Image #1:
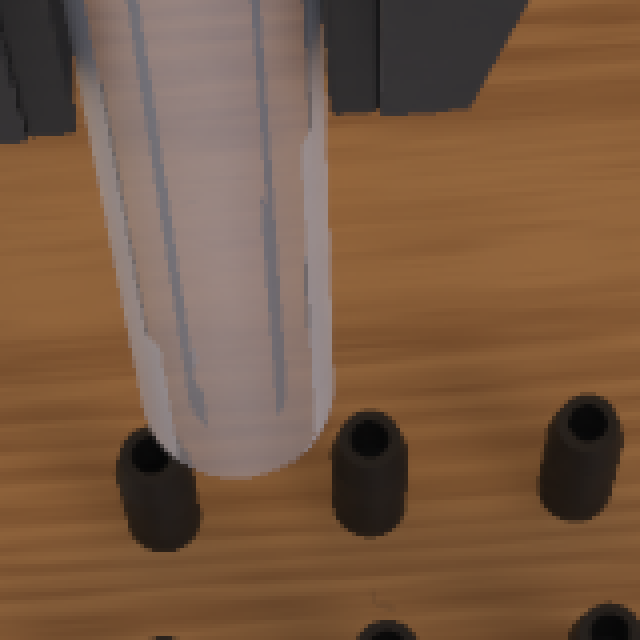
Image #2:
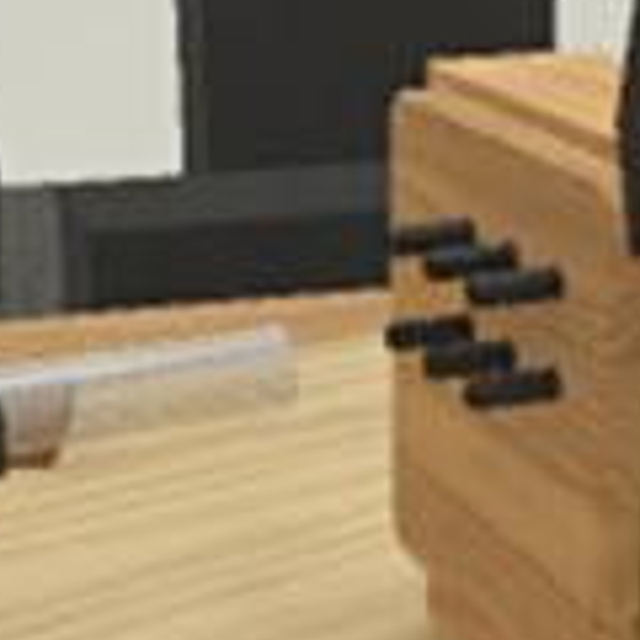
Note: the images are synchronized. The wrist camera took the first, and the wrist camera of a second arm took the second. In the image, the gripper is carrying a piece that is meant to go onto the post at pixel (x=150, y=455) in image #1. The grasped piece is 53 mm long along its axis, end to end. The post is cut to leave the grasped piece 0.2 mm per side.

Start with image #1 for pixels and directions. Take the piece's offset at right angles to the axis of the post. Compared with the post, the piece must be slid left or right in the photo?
Left
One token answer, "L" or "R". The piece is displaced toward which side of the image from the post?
R
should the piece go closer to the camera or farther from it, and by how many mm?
farther from the camera, 6 mm
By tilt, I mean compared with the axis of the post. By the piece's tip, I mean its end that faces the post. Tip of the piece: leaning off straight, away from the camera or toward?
Toward
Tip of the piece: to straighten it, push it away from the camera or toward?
Away
